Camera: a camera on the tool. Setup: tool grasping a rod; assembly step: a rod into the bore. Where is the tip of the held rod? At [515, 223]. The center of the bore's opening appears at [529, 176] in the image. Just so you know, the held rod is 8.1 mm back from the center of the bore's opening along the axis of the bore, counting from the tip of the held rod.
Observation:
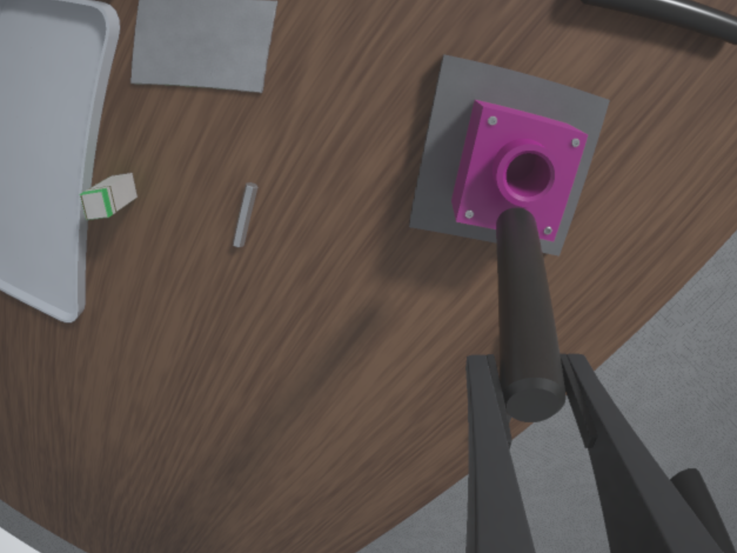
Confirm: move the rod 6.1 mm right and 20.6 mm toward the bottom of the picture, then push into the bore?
No. That move goes the wrong way. Swing the rod's rear end 8° right and 6° toward the top of the picture, pivoting on its leading end. Shift the rod 6.1 mm right and 20.6 mm toward the top of the picture. Then push it straight in.
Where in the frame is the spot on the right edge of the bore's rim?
[551, 177]
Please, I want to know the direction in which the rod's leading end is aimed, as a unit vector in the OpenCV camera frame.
[0.13, -0.63, 0.76]
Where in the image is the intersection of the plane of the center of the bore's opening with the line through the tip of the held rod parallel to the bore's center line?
[512, 217]
